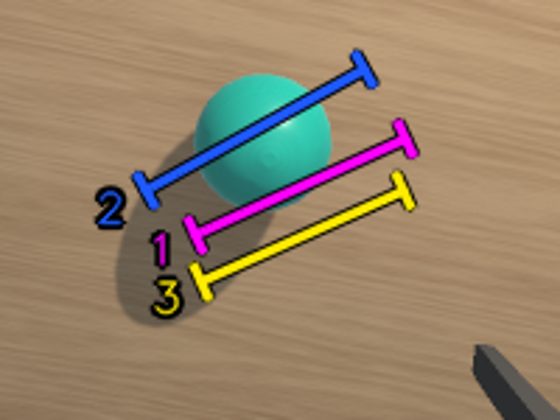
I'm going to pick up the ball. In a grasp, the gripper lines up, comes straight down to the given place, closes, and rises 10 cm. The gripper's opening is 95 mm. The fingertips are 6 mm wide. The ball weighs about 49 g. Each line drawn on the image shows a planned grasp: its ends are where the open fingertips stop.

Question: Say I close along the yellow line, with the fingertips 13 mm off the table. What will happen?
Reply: The fingers miss it, and close on air.
